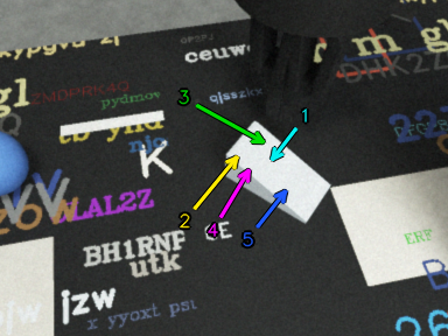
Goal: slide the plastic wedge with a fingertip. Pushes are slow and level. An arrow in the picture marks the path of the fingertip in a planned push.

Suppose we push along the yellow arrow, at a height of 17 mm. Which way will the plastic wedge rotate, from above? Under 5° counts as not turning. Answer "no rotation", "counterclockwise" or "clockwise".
clockwise
